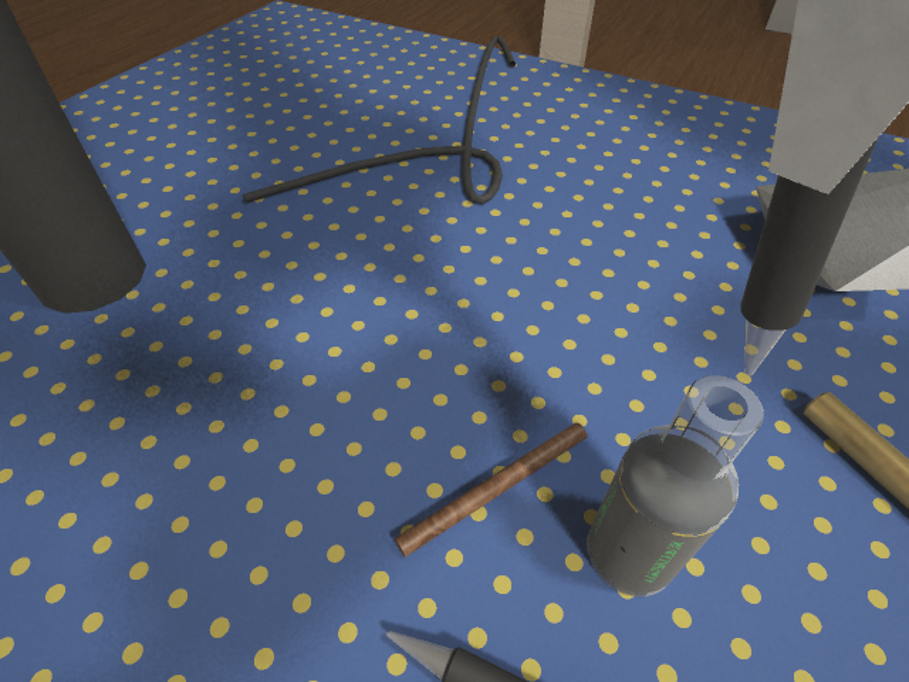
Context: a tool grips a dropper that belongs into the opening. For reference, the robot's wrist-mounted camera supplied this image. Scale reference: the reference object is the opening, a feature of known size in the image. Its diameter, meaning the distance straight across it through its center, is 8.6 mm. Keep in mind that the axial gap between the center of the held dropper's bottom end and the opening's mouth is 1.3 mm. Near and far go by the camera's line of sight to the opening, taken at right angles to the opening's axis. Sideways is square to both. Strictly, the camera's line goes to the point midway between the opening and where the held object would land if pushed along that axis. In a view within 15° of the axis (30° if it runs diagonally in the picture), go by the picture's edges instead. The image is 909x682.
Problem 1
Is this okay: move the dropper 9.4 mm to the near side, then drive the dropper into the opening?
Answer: No. Tilt the dropper's rear end 8° right and 7° to the far side, pivoting on its tip. Then make that move, and push it straight in.

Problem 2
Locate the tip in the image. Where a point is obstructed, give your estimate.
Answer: (748, 373)

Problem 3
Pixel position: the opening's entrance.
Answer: (726, 403)

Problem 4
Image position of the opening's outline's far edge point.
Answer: (734, 390)

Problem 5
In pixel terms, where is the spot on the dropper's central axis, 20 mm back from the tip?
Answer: (771, 308)

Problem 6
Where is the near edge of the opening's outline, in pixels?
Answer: (717, 416)

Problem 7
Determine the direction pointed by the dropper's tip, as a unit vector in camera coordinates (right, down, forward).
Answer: [0.18, 0.64, 0.75]

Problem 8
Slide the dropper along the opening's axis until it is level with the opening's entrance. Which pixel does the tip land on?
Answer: (746, 376)
